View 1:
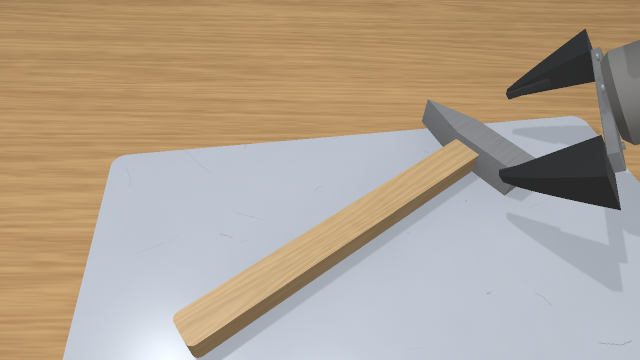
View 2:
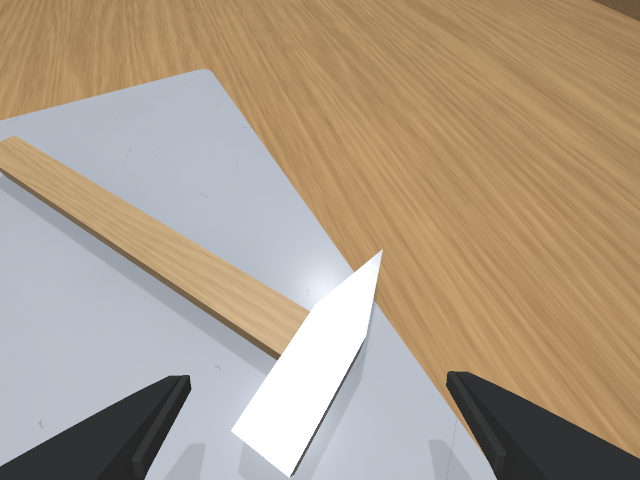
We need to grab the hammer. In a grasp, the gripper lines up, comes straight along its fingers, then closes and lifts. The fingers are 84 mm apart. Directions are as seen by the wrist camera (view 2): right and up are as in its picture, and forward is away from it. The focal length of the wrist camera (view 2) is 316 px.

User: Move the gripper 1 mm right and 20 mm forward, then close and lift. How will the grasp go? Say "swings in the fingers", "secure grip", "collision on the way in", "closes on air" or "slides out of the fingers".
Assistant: swings in the fingers

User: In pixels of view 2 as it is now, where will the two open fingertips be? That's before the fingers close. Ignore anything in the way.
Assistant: [214, 358] and [428, 355]

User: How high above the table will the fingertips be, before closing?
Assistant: 17 mm
